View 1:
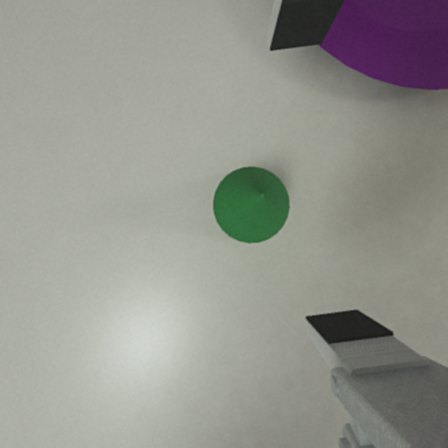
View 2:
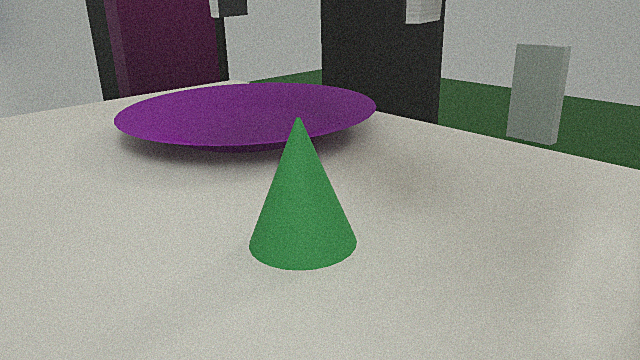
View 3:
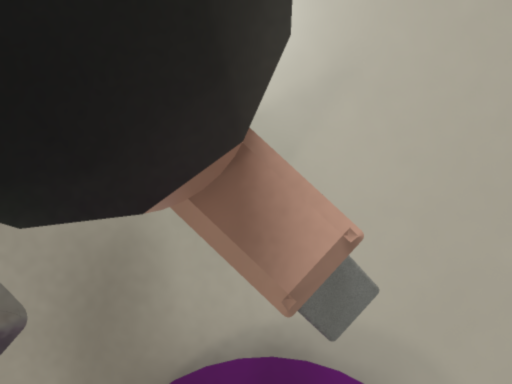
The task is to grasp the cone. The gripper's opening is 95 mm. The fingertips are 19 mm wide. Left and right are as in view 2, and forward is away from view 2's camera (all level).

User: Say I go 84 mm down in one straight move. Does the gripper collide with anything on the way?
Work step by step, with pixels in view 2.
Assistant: Path of the gripper's tip: (313, 18) to (318, 197)
Height above the table: 103 mm to 19 mm
Nothing is in the way.
Answer: No.
